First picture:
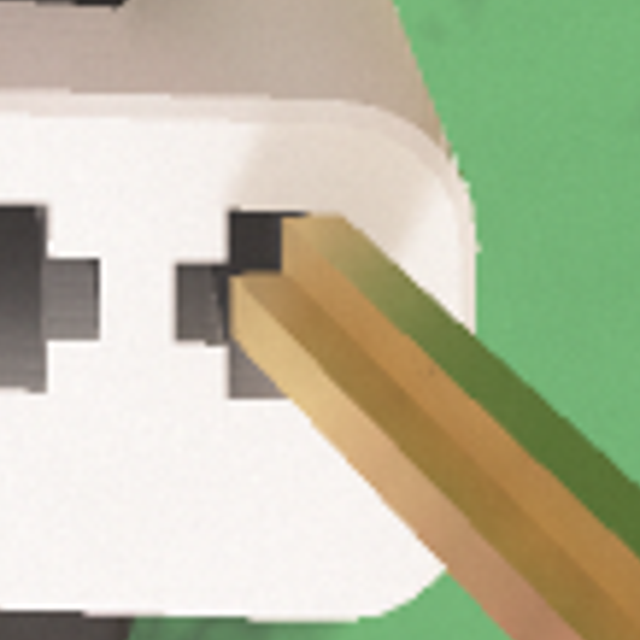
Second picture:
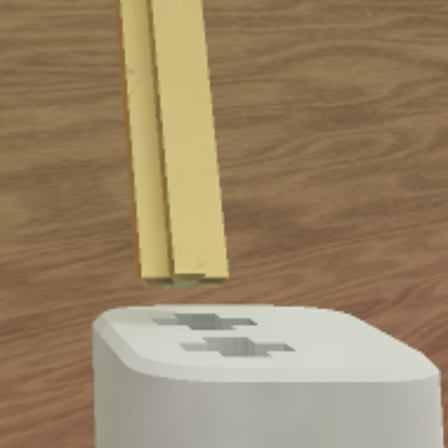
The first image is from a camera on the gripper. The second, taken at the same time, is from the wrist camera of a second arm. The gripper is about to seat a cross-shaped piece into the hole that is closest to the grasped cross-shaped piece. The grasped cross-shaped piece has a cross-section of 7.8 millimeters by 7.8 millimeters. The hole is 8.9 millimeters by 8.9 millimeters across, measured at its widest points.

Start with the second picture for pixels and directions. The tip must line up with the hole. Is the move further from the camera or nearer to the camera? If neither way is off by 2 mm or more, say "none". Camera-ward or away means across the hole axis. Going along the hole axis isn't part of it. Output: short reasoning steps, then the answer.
The second picture: tip at (182, 285), hole at (204, 321)
The first picture: tip at (308, 295), hole at (267, 305)
Let g be the gap along the axis, d the offset away from the second picture's camera, and s the offset to the right in the second picture
s ≈ -1.8 mm
In the second picture it looks 3.1 mm out along the axis: 0.99 g + 0.15 d = 3.1
In the first picture it looks 1.9 mm across the axis (right is positive): 0.91 d - 0.41 s = 1.9
Solving: g = 2.9 mm, d = 1.3 mm
Answer: none

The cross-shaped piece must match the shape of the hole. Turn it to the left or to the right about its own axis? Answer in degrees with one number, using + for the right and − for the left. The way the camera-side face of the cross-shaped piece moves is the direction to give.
-1

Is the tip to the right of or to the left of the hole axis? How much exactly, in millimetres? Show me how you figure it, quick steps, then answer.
Tip at (182, 285), hole at (204, 321)
Gap along the axis ≈ 2.9 mm
Pushed straight in, it lands at (183, 318)
Its miss has a component of 20.3 px to the left
Scale that way ≈ 11.45 px/mm
Offset = 20.3 / 11.45 = 1.8 mm
Answer: left, 1.8 mm

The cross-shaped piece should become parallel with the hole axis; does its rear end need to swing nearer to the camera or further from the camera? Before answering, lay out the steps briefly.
If it were straight, the cross-shaped piece would be seen about 82° from end-on
It's seen about 96° from end-on
Its rear end leans 96 - 82 = 14° further from the camera, so its tip points nearer to the camera
Answer: nearer

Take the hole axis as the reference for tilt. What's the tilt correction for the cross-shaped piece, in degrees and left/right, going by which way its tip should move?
3° left

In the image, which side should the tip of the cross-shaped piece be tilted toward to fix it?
Left
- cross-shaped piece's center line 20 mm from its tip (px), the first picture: (470, 457)
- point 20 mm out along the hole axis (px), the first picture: (303, 470)
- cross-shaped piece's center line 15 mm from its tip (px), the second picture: (168, 118)
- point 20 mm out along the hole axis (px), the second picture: (196, 91)
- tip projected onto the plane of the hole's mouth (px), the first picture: (303, 274)

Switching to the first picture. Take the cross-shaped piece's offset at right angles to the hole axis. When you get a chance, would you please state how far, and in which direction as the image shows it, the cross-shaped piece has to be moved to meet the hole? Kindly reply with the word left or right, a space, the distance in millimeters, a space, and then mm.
left 2.0 mm

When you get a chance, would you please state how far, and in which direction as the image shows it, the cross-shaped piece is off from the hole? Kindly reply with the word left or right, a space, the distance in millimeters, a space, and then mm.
right 2.0 mm
